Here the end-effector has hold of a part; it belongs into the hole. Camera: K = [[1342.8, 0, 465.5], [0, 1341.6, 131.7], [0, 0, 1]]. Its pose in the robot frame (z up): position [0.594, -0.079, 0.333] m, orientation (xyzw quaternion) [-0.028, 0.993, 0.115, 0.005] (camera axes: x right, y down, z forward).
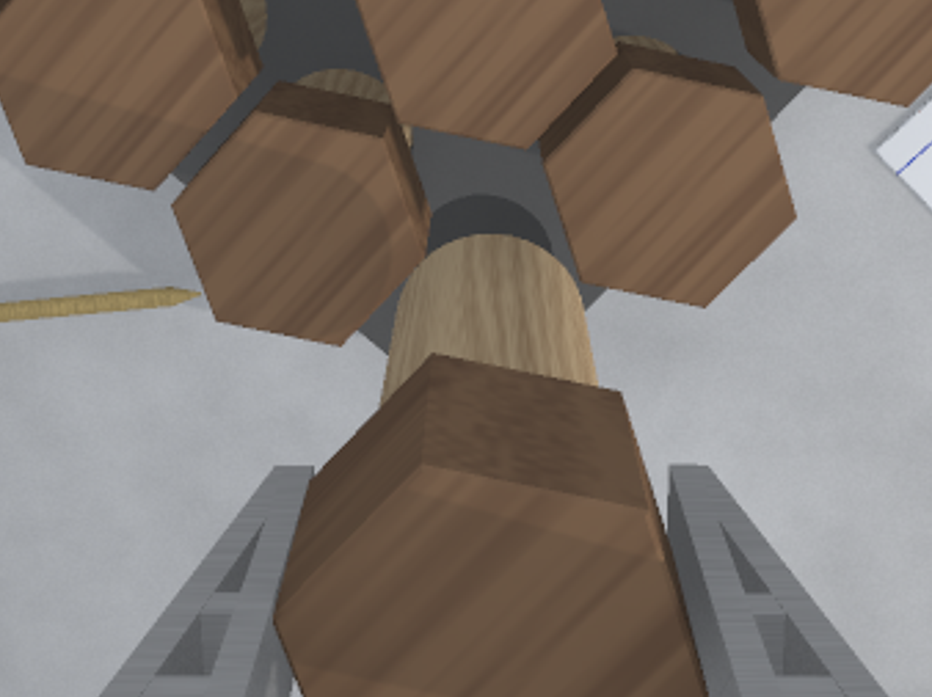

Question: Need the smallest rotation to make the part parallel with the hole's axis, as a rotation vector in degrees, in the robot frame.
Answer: [0, 0, 0]
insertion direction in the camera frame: [0.02, -0.23, 0.97]
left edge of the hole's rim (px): (409, 263)
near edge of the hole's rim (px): (481, 194)
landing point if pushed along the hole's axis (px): (489, 194)
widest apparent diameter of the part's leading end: 188 px
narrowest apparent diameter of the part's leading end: 176 px
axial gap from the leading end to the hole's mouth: 71.8 mm
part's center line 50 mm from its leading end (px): (491, 484)

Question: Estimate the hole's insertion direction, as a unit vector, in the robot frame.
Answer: [0.00, 0.00, -1.00]
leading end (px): (490, 323)

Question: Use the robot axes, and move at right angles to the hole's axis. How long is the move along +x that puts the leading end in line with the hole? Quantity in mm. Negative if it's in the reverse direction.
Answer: 0.8

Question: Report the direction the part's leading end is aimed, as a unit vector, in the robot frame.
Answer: [0.00, 0.00, -1.00]
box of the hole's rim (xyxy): [409, 194, 553, 331]
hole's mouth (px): (481, 263)
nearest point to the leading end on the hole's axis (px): (479, 415)

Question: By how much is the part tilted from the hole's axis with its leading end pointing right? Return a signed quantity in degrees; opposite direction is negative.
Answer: 0
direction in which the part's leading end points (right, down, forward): [0.02, -0.23, 0.97]
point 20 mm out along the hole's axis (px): (481, 297)

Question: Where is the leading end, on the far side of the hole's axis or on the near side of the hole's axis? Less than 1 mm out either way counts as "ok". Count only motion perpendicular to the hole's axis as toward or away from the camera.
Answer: near side

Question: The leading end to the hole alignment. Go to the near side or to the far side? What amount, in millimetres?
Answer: far side, 14.9 mm
